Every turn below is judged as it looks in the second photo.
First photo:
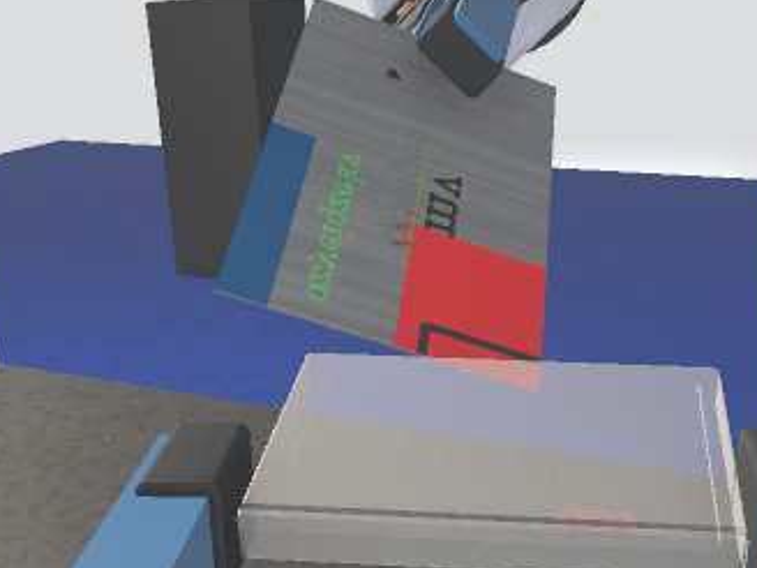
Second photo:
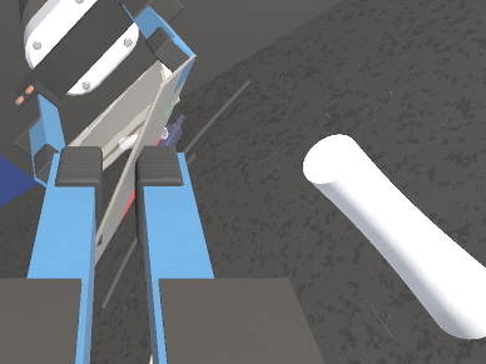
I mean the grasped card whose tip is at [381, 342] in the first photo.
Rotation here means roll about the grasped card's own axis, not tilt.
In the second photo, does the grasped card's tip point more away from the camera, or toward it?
Away

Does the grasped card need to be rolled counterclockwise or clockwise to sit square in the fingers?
Counterclockwise

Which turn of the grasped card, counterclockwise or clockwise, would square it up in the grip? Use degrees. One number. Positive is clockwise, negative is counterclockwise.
-23.0
